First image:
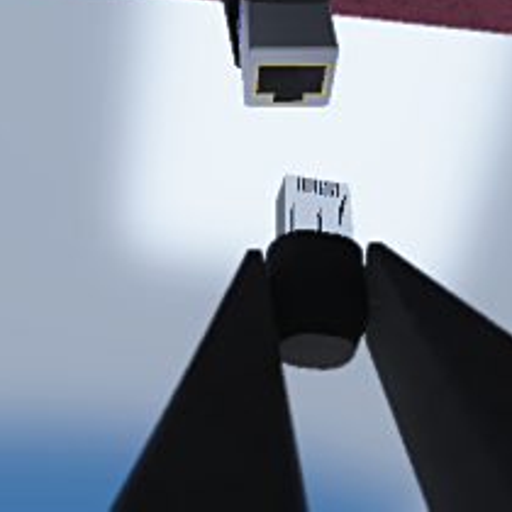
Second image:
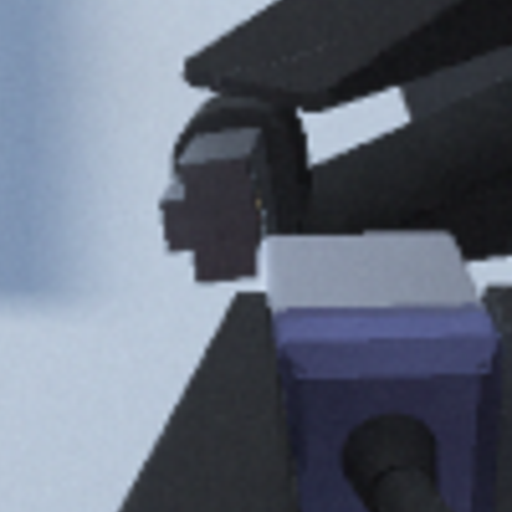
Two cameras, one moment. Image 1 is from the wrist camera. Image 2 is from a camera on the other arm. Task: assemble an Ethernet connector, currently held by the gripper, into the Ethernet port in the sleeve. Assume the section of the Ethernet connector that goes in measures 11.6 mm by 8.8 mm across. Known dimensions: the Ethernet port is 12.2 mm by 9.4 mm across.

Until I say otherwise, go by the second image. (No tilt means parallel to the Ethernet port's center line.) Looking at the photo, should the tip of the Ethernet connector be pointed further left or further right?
It should be pointed further right.

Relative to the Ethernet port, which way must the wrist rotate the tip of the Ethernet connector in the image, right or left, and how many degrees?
Right, 6.1 degrees

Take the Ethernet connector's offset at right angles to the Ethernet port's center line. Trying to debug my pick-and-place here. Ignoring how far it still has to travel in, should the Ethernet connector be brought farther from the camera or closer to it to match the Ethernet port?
Farther

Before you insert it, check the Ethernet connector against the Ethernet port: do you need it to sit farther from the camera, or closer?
Farther

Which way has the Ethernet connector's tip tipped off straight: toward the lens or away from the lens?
Toward the lens, by 7.3°.

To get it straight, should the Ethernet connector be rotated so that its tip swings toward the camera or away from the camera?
Away from the camera

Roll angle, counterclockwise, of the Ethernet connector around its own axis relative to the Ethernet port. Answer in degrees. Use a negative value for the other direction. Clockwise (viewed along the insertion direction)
-9.2
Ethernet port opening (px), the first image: [291, 79]
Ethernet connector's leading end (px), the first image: [312, 190]
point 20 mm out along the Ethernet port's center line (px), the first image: [303, 164]
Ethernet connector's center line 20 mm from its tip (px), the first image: [314, 278]
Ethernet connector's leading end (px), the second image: [222, 221]
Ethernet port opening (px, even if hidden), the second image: [355, 325]
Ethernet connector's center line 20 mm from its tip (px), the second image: [241, 177]
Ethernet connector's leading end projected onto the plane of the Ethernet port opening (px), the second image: [228, 292]
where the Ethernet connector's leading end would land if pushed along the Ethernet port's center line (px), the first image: [301, 117]
